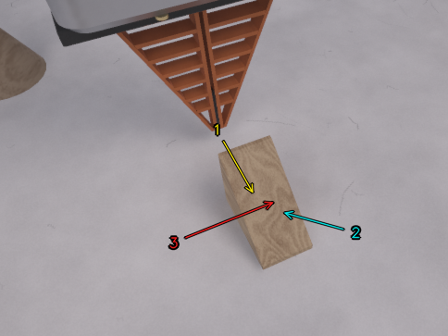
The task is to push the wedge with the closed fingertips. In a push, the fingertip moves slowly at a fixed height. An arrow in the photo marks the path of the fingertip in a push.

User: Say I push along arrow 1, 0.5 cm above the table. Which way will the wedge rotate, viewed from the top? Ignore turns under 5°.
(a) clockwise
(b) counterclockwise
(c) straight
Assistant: c

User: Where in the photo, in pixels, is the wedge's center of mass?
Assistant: (261, 199)
